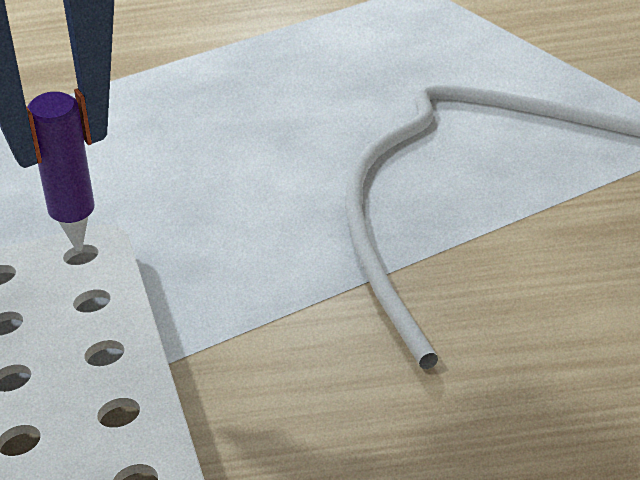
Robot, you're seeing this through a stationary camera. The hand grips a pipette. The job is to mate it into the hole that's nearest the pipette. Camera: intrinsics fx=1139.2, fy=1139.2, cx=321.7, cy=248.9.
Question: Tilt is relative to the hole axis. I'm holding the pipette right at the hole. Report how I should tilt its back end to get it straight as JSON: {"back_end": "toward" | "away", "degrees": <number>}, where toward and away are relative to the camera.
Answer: {"back_end": "away", "degrees": 11}
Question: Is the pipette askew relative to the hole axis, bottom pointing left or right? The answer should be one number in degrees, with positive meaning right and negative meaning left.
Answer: -3
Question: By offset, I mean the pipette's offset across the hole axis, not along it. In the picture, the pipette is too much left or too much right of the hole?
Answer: Too much right
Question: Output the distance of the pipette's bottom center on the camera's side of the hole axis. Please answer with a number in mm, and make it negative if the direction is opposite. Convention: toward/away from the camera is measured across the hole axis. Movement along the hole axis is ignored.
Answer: 4
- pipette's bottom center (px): (79, 248)
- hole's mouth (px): (104, 353)
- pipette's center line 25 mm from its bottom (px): (67, 187)
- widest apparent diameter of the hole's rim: 41 px
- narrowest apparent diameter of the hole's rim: 24 px
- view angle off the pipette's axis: 46°
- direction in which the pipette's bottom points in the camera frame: [-0.02, 0.71, 0.70]
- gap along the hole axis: 44 mm
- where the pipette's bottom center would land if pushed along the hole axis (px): (108, 358)
